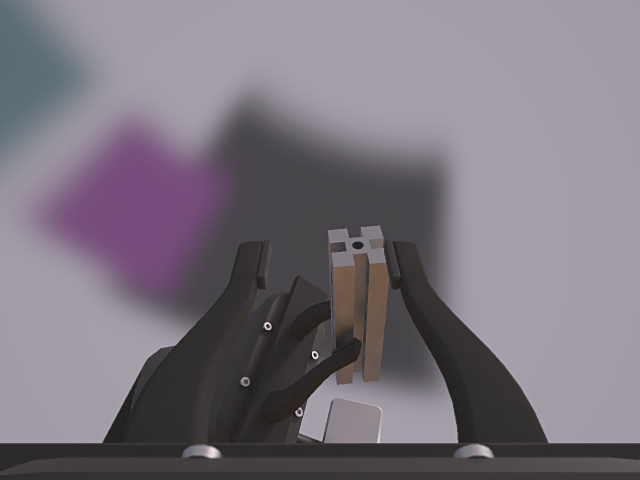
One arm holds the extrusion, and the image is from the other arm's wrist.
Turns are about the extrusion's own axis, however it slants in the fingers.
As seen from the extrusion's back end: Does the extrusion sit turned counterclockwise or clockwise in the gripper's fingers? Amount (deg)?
Clockwise, 18.4°
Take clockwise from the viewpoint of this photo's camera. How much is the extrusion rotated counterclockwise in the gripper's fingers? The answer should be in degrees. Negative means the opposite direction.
18.4
